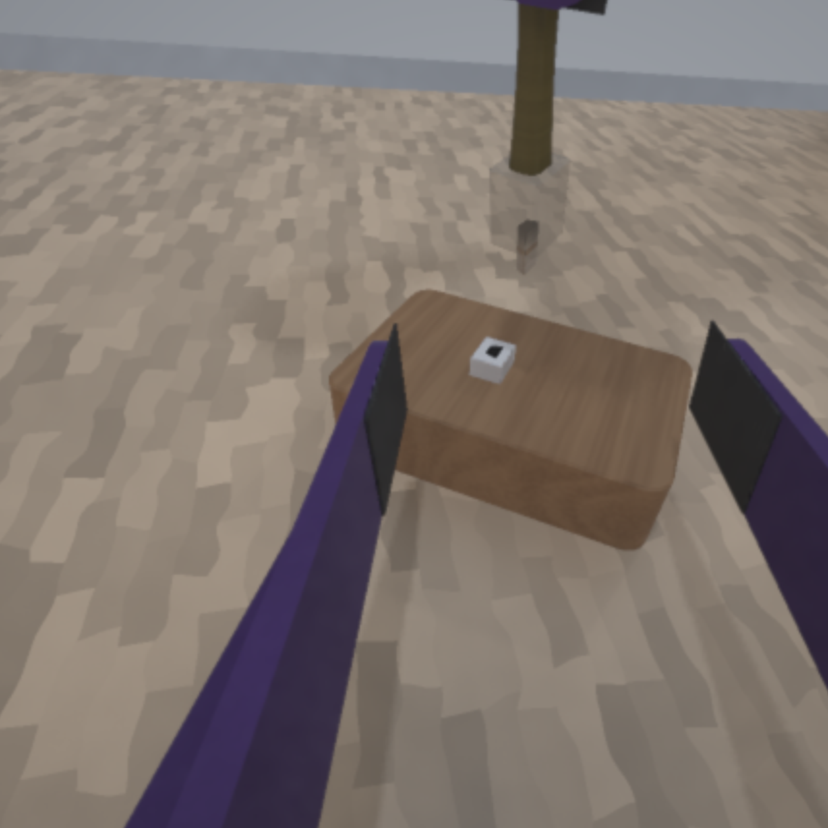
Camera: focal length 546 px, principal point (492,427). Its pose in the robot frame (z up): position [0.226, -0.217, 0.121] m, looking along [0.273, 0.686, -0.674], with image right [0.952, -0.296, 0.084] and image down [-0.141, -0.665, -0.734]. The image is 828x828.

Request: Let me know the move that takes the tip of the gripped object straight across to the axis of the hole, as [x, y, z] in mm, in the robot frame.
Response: [-4.8, 3.3, 0.0]
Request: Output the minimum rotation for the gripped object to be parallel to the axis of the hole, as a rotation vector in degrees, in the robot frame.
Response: [-7, 7, 0]
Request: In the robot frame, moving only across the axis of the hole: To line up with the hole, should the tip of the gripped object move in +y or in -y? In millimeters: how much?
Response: +y, 3.3 mm
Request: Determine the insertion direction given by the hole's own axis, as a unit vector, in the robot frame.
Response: [0.00, 0.00, -1.00]
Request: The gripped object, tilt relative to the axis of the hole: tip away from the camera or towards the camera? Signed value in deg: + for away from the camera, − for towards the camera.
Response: 9
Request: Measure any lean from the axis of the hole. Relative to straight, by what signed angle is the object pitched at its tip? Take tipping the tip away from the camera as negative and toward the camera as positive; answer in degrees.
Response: -9°
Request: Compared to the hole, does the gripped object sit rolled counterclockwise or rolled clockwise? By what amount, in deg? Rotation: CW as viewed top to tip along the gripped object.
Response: Unclear from this view: somewhere between 18° clockwise and 20° counterclockwise. I'd look again from closer, or from another side.
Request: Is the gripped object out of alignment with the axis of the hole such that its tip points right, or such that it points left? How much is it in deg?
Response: Right, 4°
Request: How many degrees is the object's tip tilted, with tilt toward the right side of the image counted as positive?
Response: 4°
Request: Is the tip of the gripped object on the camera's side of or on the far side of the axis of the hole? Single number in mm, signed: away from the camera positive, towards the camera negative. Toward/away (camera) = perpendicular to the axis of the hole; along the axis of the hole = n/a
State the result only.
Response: -1.3
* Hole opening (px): (493,350)
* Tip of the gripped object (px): (525,267)
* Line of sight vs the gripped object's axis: 55°
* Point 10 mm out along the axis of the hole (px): (497,321)
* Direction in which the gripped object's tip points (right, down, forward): [0.00, 0.63, 0.78]
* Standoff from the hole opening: 27.2 mm
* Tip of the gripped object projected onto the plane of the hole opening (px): (513,355)
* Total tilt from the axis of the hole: 10°
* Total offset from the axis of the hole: 5.8 mm
